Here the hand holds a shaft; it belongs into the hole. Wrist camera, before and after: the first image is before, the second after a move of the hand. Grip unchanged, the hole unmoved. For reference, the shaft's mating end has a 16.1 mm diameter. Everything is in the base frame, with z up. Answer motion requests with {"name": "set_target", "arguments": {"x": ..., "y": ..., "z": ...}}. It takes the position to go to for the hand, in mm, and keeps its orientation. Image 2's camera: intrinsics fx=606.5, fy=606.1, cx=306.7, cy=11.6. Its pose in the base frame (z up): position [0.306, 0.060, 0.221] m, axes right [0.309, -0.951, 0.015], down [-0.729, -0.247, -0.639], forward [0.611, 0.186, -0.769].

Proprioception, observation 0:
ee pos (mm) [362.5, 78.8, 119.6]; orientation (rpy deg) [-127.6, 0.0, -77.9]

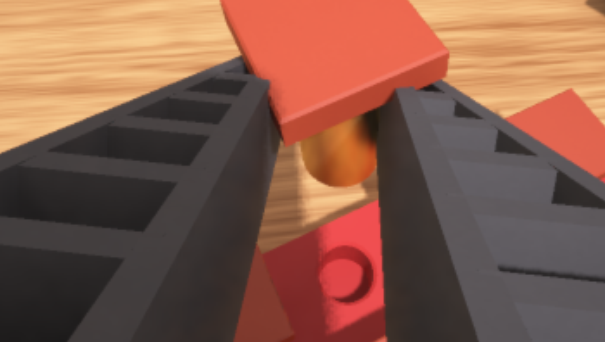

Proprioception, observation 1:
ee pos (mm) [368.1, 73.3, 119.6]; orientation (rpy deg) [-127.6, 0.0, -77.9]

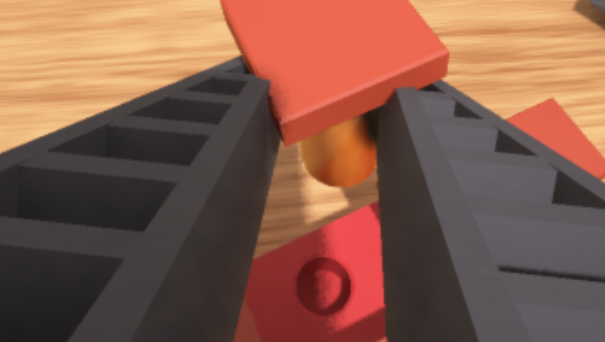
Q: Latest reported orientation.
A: [-127.6, 0.0, -77.9]

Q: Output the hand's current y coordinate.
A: 73.3 mm

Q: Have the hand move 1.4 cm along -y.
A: {"name": "set_target", "arguments": {"x": 368.1, "y": 59.3, "z": 119.6}}

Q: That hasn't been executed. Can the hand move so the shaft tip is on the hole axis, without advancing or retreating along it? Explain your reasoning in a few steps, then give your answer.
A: Now at [368.1, 73.3, 119.6]
Move by [-4.7, -0.7, 0.0]
x: 368.1 - 4.7 = 363.4
y: 73.3 - 0.7 = 72.6
z: 119.6 + 0.0 = 119.6
Answer: {"name": "set_target", "arguments": {"x": 363.4, "y": 72.6, "z": 119.6}}
